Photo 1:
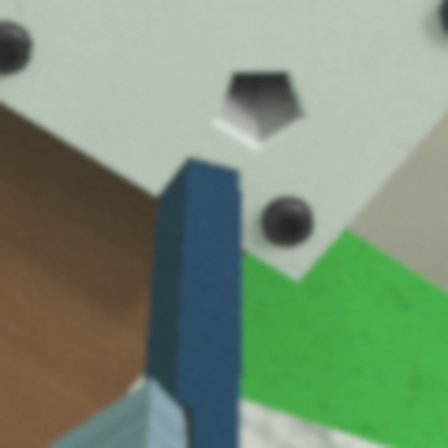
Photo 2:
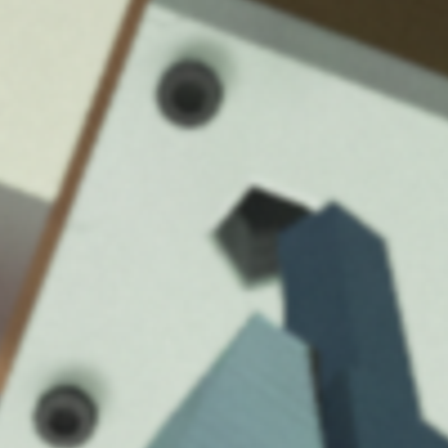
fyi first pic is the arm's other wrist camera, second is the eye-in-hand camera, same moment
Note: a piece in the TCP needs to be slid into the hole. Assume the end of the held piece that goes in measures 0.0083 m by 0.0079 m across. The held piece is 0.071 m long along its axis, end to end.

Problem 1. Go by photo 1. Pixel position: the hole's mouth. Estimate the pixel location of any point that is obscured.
(259, 107)

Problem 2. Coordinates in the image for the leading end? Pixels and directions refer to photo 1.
(204, 191)

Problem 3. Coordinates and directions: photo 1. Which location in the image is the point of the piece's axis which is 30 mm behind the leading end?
(196, 391)

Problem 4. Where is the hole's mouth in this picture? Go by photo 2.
(266, 236)

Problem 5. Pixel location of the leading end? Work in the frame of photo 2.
(330, 251)

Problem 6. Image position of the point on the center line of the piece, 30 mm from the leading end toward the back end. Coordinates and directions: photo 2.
(348, 384)

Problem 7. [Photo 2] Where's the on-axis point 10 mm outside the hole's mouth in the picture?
(263, 270)

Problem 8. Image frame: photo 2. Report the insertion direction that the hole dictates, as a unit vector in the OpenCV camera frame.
[-0.01, -0.33, 0.94]

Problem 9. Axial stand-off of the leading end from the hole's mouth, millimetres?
13 mm

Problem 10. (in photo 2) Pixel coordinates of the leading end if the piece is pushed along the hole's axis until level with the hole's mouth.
(330, 207)

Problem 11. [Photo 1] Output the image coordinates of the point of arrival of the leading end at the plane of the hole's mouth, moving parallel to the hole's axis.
(203, 117)

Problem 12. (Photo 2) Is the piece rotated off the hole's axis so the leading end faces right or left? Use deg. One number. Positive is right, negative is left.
-2.0

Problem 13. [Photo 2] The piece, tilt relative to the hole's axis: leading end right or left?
left

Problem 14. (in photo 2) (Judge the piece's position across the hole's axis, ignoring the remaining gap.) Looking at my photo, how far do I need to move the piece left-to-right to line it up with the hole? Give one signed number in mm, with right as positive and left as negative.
-5 mm

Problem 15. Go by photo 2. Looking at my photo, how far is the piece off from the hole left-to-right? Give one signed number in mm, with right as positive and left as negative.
+5 mm

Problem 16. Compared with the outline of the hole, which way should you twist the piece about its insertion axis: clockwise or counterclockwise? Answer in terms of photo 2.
Twist it counterclockwise.

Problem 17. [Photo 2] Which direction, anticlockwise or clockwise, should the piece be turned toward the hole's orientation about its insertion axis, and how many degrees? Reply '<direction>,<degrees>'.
anticlockwise,16.6

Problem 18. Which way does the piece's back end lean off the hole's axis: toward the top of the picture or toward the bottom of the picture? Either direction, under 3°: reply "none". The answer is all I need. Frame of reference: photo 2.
none

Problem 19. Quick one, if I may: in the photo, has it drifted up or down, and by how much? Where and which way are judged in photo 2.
Up, 2 mm

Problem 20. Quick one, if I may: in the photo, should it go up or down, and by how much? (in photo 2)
Down, 2 mm
